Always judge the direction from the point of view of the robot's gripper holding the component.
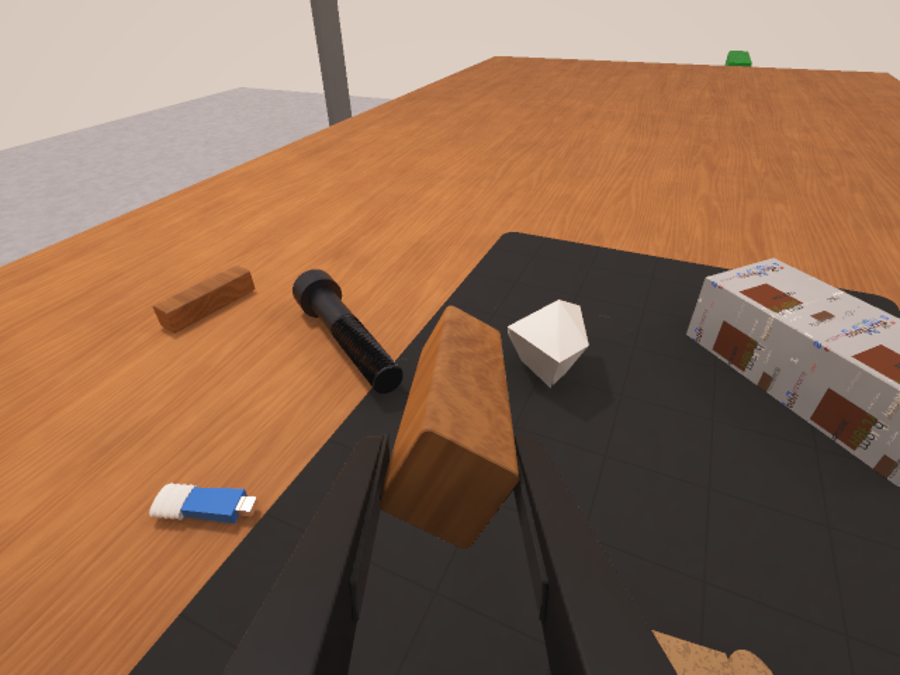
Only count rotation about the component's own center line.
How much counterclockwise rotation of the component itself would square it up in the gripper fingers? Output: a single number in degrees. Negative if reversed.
29.1
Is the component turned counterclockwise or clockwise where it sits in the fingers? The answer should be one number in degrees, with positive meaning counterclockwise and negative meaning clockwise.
-29.1
